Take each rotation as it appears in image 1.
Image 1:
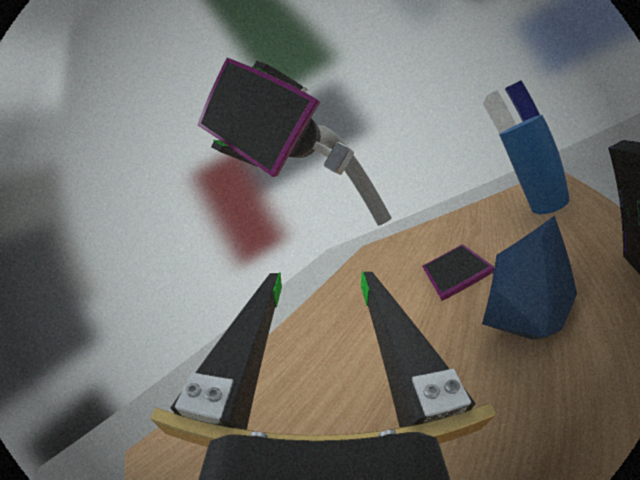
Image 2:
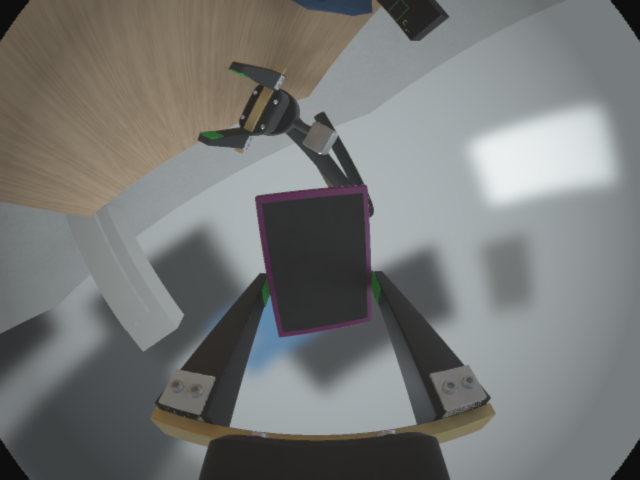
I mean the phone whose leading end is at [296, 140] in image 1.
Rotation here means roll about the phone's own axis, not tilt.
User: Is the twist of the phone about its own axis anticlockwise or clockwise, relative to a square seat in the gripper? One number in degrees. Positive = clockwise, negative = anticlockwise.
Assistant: -10
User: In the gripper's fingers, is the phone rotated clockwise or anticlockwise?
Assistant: Anticlockwise
